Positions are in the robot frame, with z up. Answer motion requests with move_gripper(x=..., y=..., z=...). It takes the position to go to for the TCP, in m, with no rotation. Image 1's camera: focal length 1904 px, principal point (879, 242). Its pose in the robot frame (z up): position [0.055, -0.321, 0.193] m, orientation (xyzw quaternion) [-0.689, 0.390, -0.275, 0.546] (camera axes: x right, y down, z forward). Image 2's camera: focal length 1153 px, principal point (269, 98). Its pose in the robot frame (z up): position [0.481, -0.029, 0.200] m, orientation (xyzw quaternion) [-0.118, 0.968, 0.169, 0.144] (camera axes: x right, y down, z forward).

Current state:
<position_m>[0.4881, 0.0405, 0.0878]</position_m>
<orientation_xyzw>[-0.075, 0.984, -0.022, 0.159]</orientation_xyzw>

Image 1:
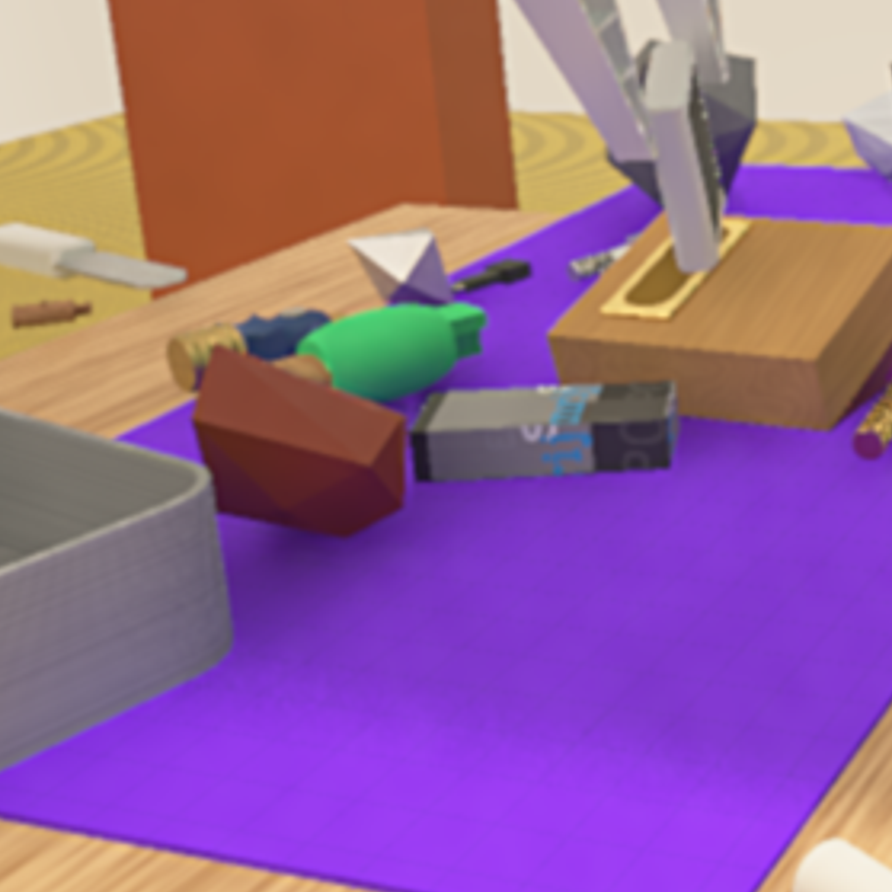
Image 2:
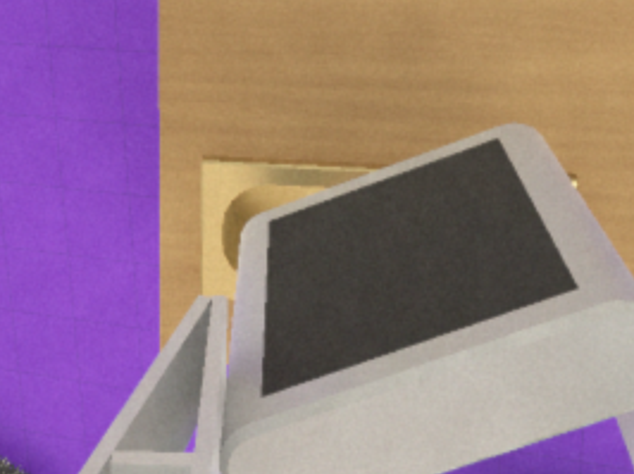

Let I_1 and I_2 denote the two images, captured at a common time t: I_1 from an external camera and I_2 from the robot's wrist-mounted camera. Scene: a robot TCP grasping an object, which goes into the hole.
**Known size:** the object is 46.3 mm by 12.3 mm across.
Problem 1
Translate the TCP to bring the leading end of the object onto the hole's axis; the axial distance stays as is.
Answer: move_gripper(x=0.4865, y=0.0520, z=0.0879)
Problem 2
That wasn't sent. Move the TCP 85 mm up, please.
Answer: move_gripper(x=0.4881, y=0.0405, z=0.1728)
